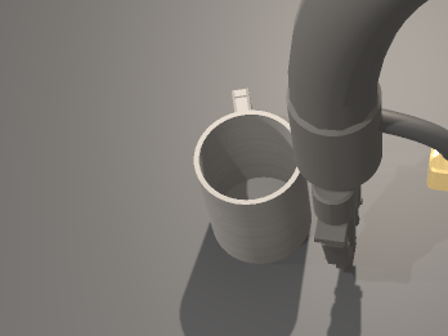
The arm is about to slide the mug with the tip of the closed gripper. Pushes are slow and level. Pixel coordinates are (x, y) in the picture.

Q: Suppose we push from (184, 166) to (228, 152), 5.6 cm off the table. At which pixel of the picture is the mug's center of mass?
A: (255, 185)

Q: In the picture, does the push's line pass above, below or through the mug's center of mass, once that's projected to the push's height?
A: Above it

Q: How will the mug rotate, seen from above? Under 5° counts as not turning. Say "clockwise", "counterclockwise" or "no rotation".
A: clockwise
